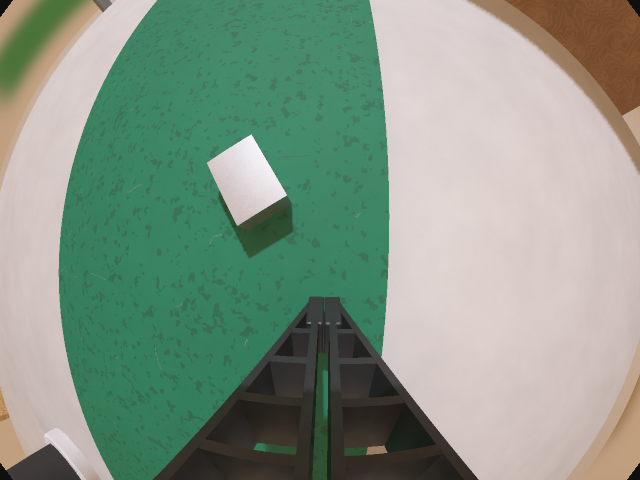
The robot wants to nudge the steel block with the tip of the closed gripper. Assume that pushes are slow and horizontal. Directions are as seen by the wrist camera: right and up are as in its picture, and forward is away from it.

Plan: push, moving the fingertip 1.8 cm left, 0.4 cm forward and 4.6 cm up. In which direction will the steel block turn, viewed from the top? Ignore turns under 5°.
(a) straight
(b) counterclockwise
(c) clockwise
b

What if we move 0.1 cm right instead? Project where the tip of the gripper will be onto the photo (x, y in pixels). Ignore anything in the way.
(325, 311)
